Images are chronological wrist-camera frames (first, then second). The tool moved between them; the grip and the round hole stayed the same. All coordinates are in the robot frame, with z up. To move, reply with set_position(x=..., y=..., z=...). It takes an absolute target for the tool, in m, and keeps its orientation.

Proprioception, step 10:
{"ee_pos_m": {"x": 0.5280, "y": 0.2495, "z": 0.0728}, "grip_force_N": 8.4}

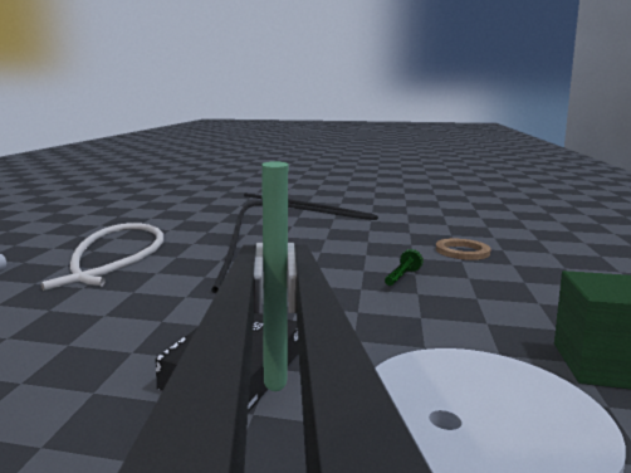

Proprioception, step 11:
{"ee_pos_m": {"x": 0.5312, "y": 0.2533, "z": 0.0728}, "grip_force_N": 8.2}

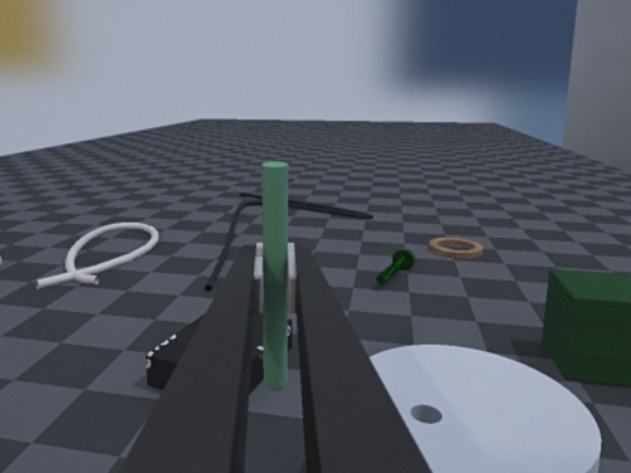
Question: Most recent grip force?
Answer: 8.2 N

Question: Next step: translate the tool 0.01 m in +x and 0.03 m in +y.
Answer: set_position(x=0.5412, y=0.2833, z=0.0728)
